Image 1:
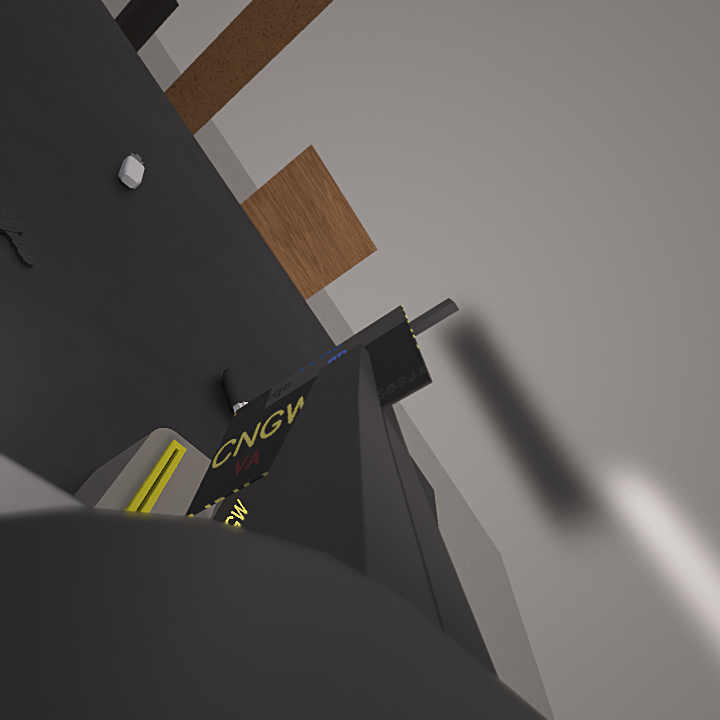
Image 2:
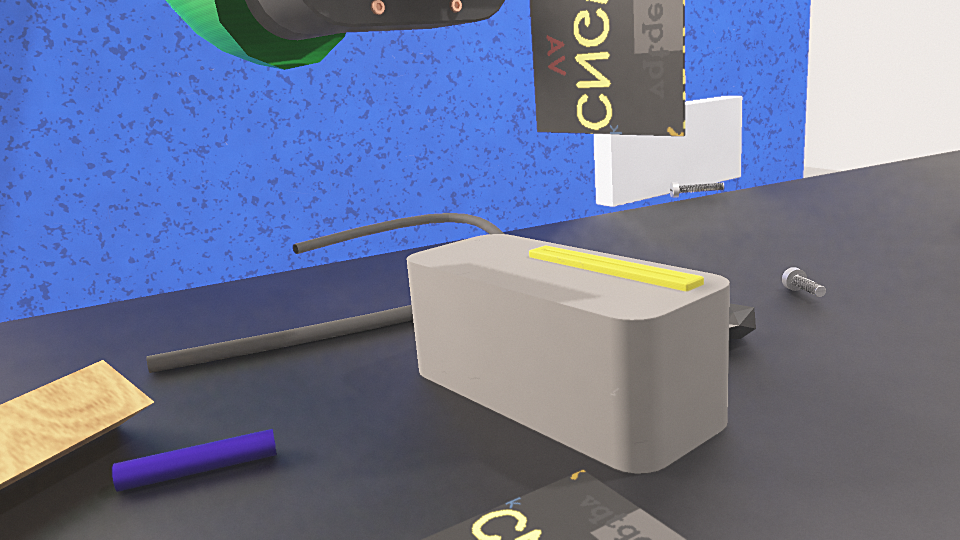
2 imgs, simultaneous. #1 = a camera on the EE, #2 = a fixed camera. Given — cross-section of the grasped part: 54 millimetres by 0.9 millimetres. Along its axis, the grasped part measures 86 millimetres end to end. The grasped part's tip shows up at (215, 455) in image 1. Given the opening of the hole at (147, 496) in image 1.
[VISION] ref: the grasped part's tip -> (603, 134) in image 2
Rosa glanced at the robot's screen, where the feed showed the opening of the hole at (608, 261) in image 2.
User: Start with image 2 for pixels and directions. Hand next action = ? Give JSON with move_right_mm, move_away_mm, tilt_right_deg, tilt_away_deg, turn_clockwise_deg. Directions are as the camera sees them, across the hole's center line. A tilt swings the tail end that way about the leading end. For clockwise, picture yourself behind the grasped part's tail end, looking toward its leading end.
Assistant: {"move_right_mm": 0.0, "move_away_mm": 0.0, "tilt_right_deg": 0, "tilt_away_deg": 0, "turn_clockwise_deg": 0}
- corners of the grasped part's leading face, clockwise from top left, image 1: (234, 412), (236, 413), (187, 516), (184, 514)
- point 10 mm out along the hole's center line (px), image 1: (164, 486)
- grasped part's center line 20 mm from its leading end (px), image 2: (601, 61)
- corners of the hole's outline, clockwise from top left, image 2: (543, 249), (546, 248), (685, 276), (681, 278)
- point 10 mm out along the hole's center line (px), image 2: (606, 229)
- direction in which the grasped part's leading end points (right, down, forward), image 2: [0.08, 0.96, 0.27]
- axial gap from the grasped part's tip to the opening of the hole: 38.0 mm
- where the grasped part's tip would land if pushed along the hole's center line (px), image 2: (608, 261)
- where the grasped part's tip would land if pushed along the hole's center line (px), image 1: (147, 496)
